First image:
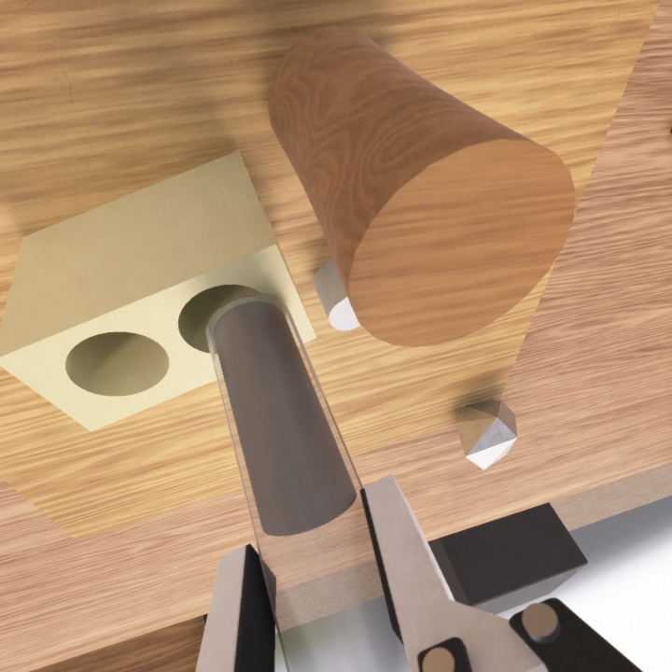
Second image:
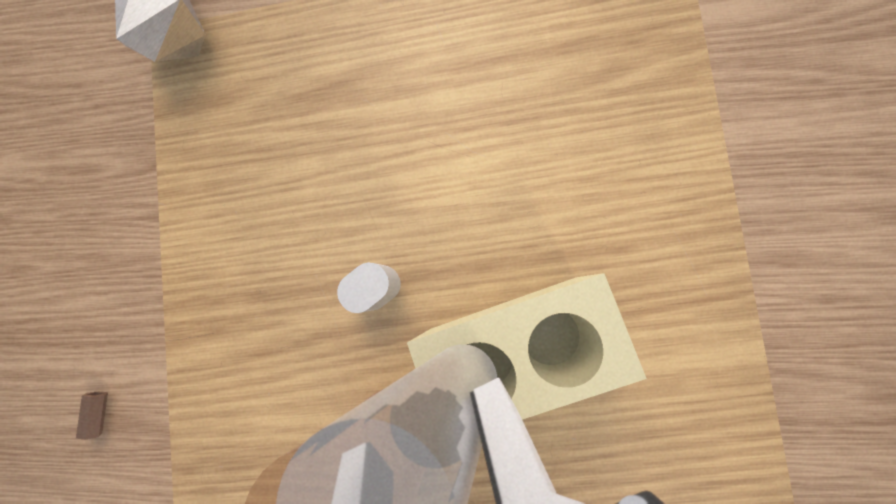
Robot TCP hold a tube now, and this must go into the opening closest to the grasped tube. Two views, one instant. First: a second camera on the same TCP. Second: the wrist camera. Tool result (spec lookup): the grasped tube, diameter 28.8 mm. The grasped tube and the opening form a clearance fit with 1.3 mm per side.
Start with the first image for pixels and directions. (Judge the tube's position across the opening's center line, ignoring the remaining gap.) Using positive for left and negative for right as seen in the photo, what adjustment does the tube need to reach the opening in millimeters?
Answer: +6.7 mm
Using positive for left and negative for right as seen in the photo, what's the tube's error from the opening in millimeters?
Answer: -6.7 mm
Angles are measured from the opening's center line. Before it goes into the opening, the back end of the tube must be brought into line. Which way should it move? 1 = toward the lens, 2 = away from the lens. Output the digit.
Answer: 1
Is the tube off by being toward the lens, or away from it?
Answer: Away from the lens, 1.4 mm.
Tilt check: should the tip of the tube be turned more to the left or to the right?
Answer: right
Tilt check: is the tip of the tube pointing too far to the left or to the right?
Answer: left
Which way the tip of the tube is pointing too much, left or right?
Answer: It points too much to the left.
